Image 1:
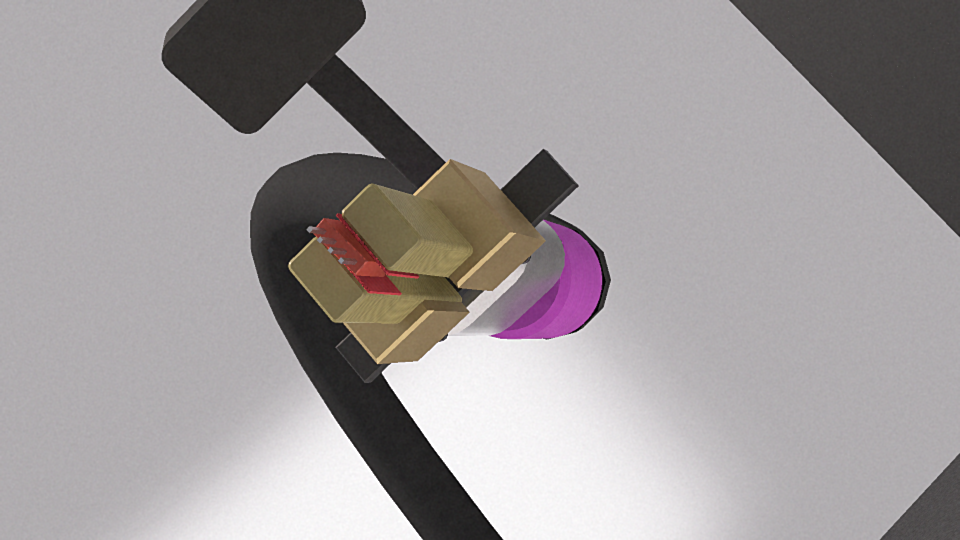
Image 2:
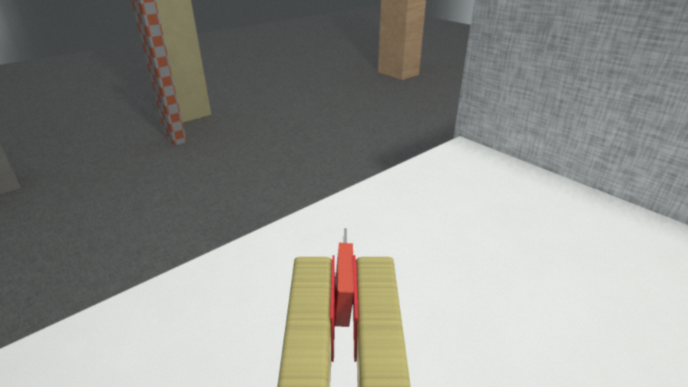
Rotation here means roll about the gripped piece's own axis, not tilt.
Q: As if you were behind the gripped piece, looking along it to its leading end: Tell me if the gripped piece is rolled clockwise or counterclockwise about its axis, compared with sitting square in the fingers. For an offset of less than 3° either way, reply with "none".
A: clockwise
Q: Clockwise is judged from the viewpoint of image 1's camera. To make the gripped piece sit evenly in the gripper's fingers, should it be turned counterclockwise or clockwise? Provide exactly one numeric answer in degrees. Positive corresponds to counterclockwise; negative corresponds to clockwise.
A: -5
